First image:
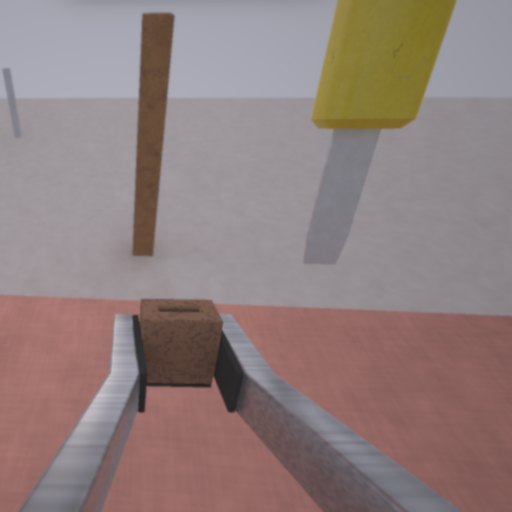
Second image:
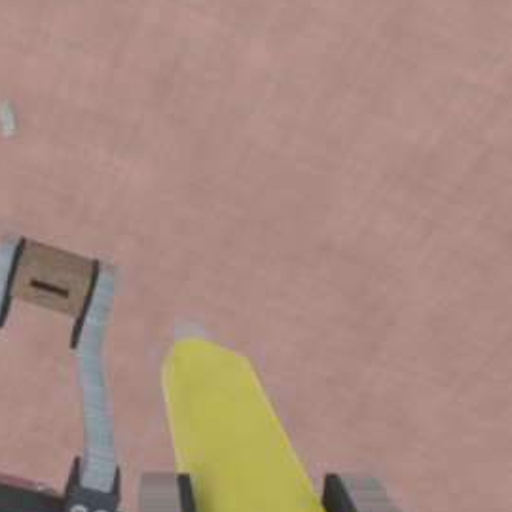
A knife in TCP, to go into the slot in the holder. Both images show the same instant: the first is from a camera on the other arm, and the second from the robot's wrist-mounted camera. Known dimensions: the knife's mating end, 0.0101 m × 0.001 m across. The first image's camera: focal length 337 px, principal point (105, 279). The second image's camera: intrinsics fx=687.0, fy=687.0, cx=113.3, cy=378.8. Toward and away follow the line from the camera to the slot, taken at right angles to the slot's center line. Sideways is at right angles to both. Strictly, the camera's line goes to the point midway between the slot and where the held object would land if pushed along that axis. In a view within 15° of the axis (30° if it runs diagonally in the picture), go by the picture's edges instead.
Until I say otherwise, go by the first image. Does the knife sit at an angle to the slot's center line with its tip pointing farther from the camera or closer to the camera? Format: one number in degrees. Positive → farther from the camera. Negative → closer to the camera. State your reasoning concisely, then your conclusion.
Tip at (319, 263)
50 mm back along its center line: (379, 50)
If it were straight, that would be at (385, 49)
The difference has a component of 1.4 px farther from the camera
At about 1.27 px/mm, that's 1.4 / 1.27 = 1.1 mm
Its back end leans asin(1.1 / 50) = 1° that way, so its tip points closer to the camera
Answer: -1

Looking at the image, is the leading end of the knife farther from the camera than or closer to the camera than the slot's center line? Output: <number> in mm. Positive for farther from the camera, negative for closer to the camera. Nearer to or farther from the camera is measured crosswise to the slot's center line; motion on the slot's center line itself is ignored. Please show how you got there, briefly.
The first image: tip at (319, 263), slot at (179, 308)
The second image: tip at (187, 322), slot at (49, 289)
Let g be the gap along the axis, d the offset away from the first image's camera, and s the offset to the right in the first image
s ≈ 32.7 mm
In the first image it looks 17.5 mm out along the axis: 0.86 g + 0.5 d - 0.1 s = 17.5
In the second image it looks -1.1 mm out along the axis: 0.31 g - 0.85 d + 0.43 s = -1.1
Solving: g = 11.4 mm, d = 22.0 mm
Answer: 22.0

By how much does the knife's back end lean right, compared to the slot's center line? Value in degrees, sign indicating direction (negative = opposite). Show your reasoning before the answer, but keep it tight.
Tip at (319, 263)
50 mm back along its center line: (379, 50)
If it were straight, that would be at (385, 49)
The difference has a component of 4.7 px left
At about 5.68 px/mm, that's 4.7 / 5.68 = 0.8 mm
Its back end leans asin(0.8 / 50) = 1° that way, so its tip points right
Answer: -1

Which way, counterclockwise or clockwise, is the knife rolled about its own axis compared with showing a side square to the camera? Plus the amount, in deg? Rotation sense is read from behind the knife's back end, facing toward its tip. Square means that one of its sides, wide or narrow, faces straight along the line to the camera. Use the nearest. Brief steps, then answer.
Across its tip, its midline runs from (303, 263) to (334, 264)
Square to the camera, that would run from (302, 260) to (336, 267)
So it's rolled about 30° counterclockwise
Answer: Counterclockwise, 30°

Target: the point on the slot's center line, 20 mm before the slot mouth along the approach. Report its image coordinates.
(187, 241)

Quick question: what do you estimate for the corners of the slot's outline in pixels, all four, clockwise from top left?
(158, 306), (199, 307), (201, 311), (159, 310)

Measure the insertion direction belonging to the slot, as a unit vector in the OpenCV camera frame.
[0.00, 0.90, 0.44]

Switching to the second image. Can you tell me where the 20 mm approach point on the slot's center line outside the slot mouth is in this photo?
(44, 311)

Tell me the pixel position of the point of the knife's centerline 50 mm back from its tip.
(213, 397)

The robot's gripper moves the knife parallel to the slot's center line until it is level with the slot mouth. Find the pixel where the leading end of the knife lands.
(183, 309)

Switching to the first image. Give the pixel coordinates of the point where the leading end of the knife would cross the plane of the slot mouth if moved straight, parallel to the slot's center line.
(308, 299)

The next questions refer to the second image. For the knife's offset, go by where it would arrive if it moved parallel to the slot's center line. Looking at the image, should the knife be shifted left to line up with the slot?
Yes

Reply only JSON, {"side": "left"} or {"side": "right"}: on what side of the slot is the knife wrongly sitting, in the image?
{"side": "right"}

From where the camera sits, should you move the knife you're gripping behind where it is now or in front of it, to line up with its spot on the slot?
In front

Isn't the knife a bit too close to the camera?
No
